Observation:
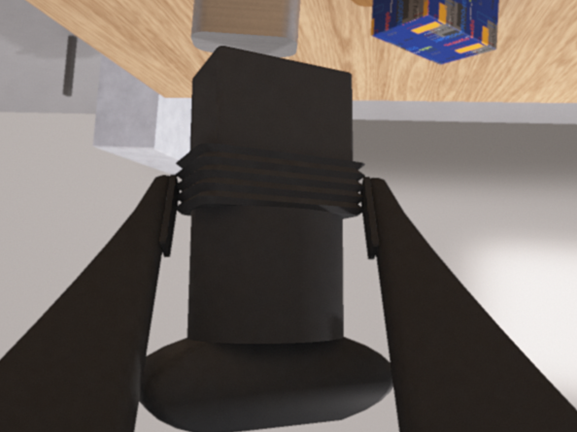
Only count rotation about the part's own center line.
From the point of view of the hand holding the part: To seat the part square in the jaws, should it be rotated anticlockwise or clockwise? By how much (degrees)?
25° anticlockwise

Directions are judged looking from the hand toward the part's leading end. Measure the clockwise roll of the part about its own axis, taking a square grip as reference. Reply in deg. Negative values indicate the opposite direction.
+25
